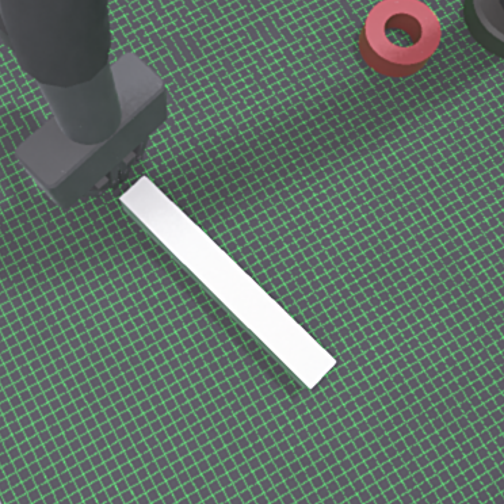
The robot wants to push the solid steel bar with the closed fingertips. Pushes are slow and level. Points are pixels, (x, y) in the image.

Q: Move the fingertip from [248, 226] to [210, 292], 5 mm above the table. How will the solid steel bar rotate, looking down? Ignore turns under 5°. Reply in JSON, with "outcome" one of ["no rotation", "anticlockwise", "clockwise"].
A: {"outcome": "anticlockwise"}
